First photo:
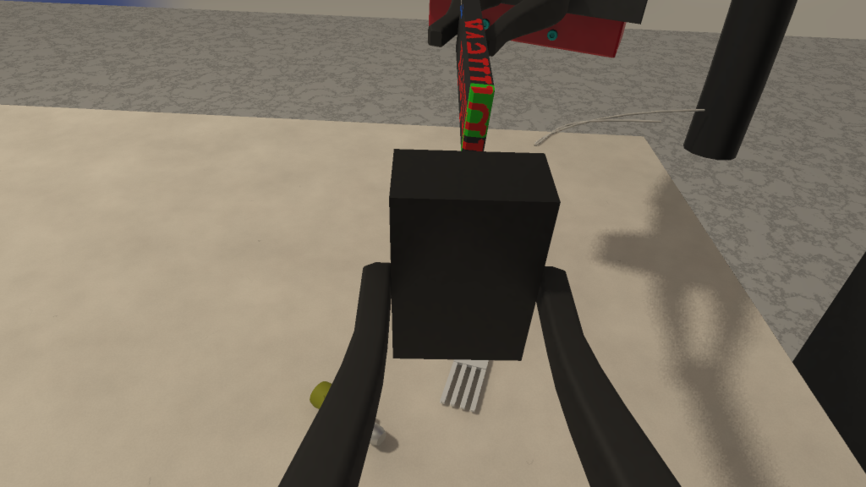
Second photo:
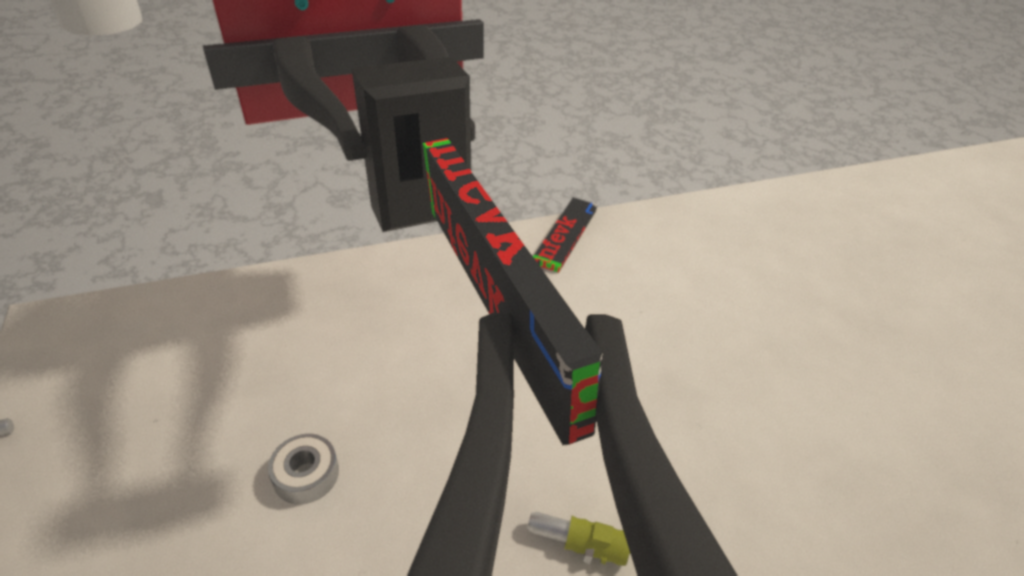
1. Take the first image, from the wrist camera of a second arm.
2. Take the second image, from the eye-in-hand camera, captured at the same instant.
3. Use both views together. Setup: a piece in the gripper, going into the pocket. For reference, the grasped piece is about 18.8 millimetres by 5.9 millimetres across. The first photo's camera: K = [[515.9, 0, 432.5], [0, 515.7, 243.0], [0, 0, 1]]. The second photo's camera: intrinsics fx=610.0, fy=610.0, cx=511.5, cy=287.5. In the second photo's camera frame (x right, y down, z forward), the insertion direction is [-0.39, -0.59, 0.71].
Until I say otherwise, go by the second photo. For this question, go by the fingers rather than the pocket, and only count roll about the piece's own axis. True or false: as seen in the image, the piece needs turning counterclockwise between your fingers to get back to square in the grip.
False
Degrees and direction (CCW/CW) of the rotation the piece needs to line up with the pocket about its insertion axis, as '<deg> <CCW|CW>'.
3.1 CW
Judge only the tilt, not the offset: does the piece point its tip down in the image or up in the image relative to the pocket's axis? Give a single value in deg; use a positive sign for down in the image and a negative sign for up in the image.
0.7
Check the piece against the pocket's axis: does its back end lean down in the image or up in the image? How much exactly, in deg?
up, 0.7 degrees
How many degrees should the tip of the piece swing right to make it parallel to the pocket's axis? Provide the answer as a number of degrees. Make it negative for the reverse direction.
-1.0
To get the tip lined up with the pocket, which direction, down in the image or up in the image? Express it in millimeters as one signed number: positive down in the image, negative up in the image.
6.5
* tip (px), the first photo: (477, 125)
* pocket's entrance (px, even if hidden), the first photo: (483, 215)
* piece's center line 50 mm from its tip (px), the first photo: (469, 49)
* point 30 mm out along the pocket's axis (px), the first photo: (474, 145)
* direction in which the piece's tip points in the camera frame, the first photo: [-0.01, 0.67, -0.75]
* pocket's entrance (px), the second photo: (409, 148)
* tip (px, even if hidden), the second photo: (438, 175)
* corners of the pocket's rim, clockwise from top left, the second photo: (393, 116), (418, 112), (423, 178), (399, 182)
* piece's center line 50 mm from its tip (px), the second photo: (517, 299)
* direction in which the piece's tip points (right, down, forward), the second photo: [-0.37, -0.58, 0.72]
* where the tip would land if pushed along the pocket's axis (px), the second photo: (406, 127)
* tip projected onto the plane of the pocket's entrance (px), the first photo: (487, 191)
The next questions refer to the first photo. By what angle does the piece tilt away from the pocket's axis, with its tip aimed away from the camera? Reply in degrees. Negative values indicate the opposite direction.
0.5
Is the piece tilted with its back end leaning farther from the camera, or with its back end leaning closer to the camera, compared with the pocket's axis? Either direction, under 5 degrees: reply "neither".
neither
